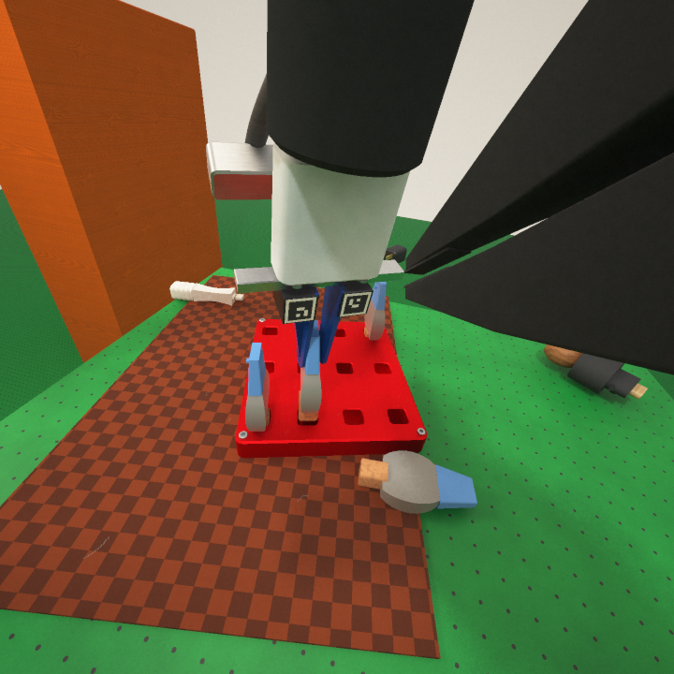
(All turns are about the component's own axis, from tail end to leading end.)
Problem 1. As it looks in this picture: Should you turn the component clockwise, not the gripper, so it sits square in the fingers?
No
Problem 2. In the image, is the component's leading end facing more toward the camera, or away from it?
Away
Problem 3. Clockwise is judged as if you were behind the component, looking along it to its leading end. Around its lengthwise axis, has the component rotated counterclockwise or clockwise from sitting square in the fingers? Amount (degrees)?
15 degrees clockwise
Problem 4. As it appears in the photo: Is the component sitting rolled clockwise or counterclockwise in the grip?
Clockwise
